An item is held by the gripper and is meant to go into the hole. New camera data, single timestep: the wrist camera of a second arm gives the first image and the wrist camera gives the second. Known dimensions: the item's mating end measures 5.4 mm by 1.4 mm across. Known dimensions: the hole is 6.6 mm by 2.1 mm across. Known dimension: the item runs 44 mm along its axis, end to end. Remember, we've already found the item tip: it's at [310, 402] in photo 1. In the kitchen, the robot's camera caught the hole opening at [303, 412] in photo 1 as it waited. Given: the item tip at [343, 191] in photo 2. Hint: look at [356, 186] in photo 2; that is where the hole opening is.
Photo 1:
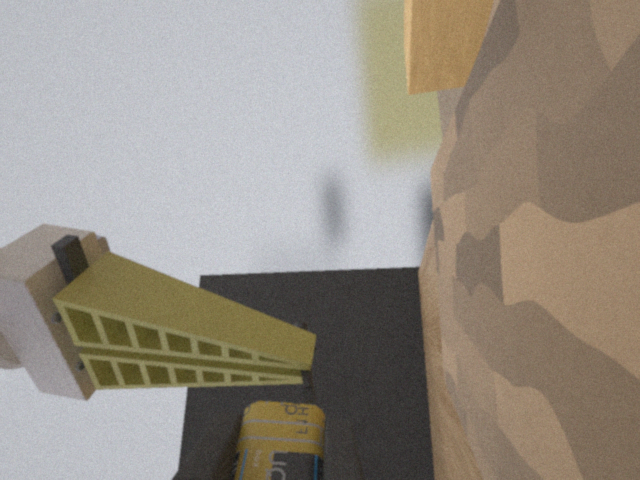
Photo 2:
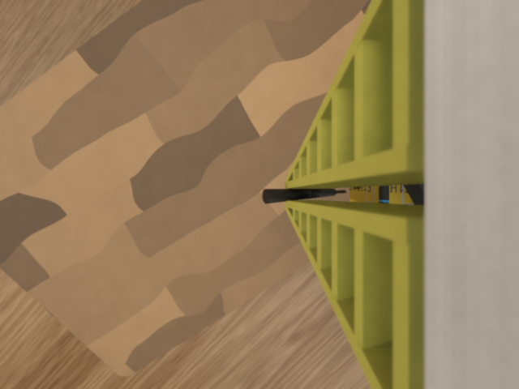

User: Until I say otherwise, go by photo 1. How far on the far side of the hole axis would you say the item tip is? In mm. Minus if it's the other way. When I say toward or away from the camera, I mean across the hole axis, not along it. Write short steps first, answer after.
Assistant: Photo 1: tip at [310, 402], hole at [303, 412]
Photo 2: tip at [343, 191], hole at [356, 186]
Let g be the gap along the axis, d the offset away from photo 1's camera, and s the offset to the right in photo 1
s ≈ 2.5 mm
In photo 1 it looks 4.1 mm out along the axis: 0.88 g - 0.48 d = 4.1
In photo 2 it looks 2.4 mm across the axis (down is positive): 1.0 d - 0.01 s = 2.4
Solving: g = 6.0 mm, d = 2.4 mm
Final answer: 2.4
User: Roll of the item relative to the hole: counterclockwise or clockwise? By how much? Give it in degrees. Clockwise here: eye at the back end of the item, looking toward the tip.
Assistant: 2° counterclockwise
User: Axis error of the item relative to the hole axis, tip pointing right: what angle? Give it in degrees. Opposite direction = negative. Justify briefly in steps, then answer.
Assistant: Tip at [310, 402]
30 mm back along its center line: [303, 346]
If it were straight, that would be at [314, 344]
The difference has a component of 10.6 px left
At about 1.99 px/mm, that's 10.6 / 1.99 = 5.3 mm
Its back end leans asin(5.3 / 30) = 10° that way, so its tip points right
Final answer: 10
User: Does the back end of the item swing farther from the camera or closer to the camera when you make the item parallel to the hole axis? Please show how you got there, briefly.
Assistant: Tip at [310, 402]
30 mm back along its center line: [303, 346]
If it were straight, that would be at [314, 344]
The difference has a component of 1.8 px farther from the camera
At about 1.31 px/mm, that's 1.8 / 1.31 = 1.4 mm
Its back end leans asin(1.4 / 30) = 3° that way, so its tip points closer to the camera
Final answer: Closer
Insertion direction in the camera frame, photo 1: [-0.04, 0.55, -0.84]
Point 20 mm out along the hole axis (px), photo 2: [320, 186]
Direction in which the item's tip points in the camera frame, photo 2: [0.92, -0.06, 0.38]
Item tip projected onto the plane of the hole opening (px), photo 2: [353, 191]
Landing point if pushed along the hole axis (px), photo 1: [309, 415]
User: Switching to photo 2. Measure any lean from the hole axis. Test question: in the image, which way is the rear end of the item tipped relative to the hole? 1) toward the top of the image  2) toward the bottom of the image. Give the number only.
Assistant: 2
